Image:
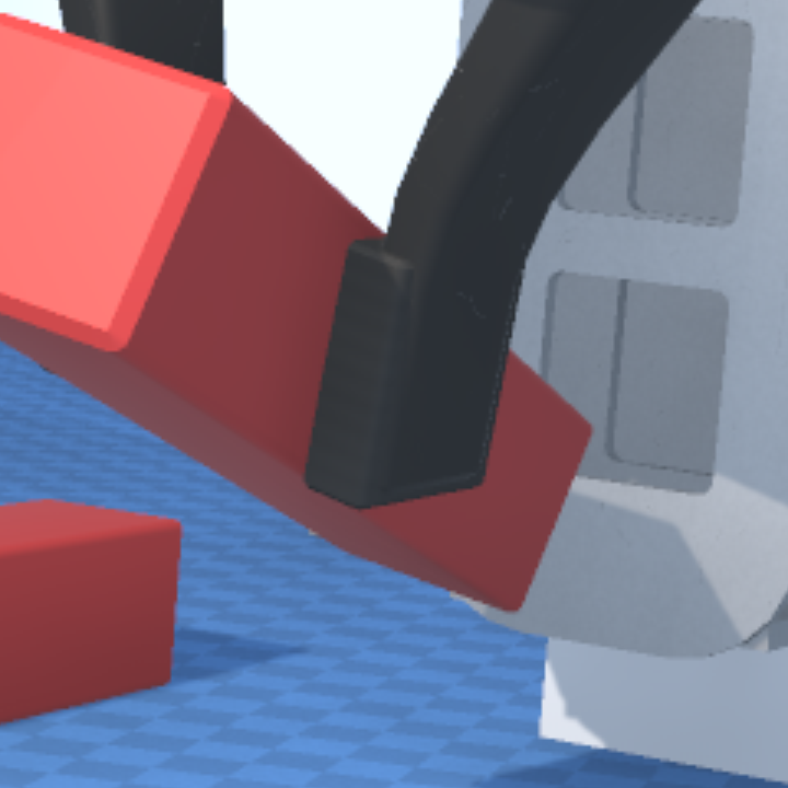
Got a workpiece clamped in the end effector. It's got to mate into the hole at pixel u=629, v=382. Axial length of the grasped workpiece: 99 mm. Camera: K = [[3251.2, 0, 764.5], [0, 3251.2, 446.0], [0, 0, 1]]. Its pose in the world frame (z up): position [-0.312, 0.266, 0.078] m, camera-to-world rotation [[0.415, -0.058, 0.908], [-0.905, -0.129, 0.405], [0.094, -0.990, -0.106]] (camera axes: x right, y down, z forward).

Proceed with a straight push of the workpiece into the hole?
No. Tilt the workpiece's rear end 16 degrees toward the bottom of the picture and 14 degrees away from the viewer, pivoting on its tip. Roll it 10 degrees anticlockwise, as seen from its rear end. Move the workpiece 9 mm toward the top of the picture and 6 mm toward the viewer. Then slide it straight in.

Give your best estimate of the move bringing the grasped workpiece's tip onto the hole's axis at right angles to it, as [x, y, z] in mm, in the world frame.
[0.0, -4.3, 10.2]

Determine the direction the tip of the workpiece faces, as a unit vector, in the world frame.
[0.94, 0.16, -0.31]

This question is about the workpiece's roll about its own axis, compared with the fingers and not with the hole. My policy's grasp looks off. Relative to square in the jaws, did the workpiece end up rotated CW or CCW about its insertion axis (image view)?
CCW

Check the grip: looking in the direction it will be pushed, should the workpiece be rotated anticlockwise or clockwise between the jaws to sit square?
It should be rotated clockwise between the jaws.

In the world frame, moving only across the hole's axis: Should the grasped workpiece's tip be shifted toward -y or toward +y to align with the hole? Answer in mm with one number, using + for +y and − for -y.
-4

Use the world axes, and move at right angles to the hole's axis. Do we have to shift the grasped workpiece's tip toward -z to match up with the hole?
No

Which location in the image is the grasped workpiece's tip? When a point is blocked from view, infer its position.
(468, 488)

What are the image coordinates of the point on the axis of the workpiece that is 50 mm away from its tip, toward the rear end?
(292, 356)

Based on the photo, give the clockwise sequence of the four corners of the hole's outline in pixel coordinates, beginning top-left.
(548, 269), (730, 292), (711, 497), (531, 469)

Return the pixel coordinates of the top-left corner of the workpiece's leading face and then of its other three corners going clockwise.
(423, 376), (584, 433), (515, 603), (354, 543)

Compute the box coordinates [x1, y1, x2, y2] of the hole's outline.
[531, 269, 730, 497]

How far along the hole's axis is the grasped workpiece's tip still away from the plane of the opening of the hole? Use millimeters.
25 mm

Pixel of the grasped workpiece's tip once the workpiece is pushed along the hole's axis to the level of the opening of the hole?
(584, 472)

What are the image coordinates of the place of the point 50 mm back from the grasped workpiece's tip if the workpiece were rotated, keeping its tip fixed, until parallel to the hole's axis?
(176, 530)

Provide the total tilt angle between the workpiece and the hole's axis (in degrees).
21 degrees
